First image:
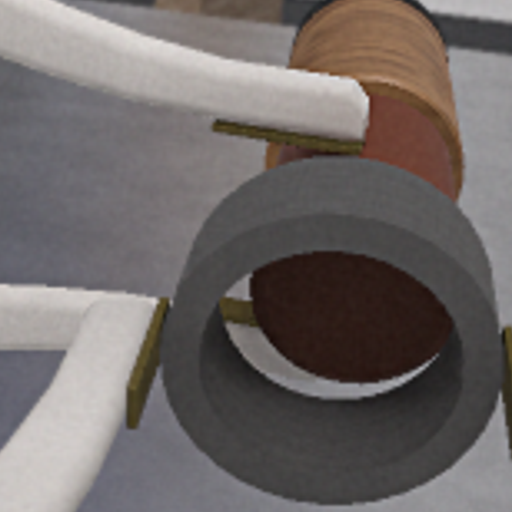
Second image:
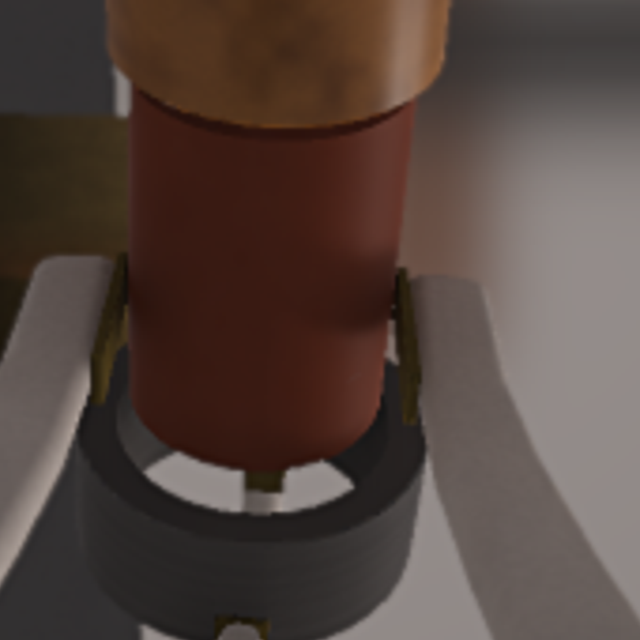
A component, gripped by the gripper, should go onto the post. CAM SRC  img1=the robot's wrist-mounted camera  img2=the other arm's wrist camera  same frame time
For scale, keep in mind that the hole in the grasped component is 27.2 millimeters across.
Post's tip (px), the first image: (357, 300)
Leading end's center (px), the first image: (338, 298)
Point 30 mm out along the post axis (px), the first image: (349, 447)
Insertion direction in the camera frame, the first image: [0.10, -0.25, 0.96]
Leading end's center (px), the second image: (253, 417)
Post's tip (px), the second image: (254, 400)
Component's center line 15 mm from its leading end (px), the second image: (245, 520)
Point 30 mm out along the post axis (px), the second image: (240, 592)
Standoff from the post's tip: 0.3 mm
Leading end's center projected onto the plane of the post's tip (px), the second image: (253, 414)
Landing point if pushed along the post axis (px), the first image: (338, 297)

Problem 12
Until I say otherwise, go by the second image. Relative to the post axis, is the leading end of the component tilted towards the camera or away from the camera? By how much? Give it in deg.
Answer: 0°
